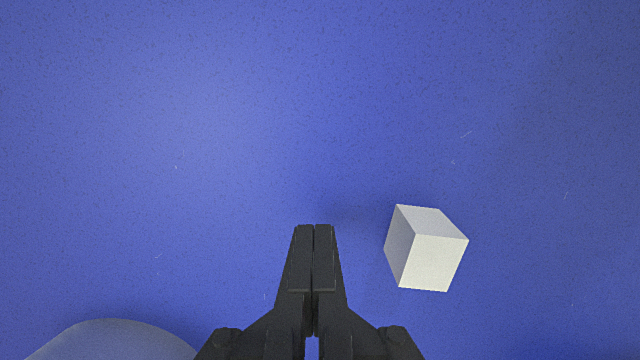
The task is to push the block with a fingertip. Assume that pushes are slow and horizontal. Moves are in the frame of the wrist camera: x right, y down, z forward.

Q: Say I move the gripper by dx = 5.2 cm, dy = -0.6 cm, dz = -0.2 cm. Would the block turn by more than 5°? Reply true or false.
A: true

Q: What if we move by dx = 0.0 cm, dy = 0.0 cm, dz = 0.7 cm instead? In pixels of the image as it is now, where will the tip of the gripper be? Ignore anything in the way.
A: (315, 239)

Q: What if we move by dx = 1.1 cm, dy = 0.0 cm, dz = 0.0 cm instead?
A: (335, 243)
